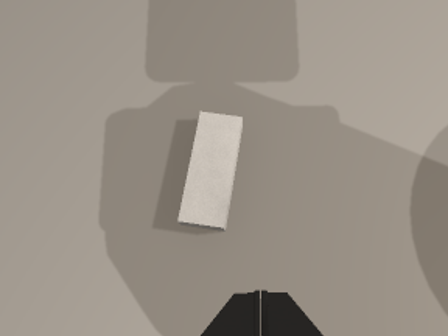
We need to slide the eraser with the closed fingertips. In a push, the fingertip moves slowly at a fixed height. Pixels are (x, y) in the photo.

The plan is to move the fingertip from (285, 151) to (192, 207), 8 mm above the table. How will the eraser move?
It slides, and turns clockwise by about 35° (seen from above).
